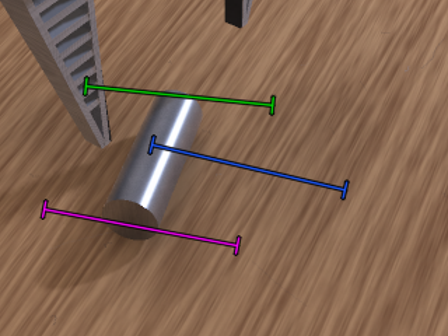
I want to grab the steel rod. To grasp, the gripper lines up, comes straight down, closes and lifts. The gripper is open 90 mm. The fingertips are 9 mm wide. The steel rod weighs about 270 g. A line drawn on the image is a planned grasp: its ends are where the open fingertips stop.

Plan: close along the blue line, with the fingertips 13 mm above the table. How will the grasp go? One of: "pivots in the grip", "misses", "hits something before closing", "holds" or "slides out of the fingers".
hits something before closing
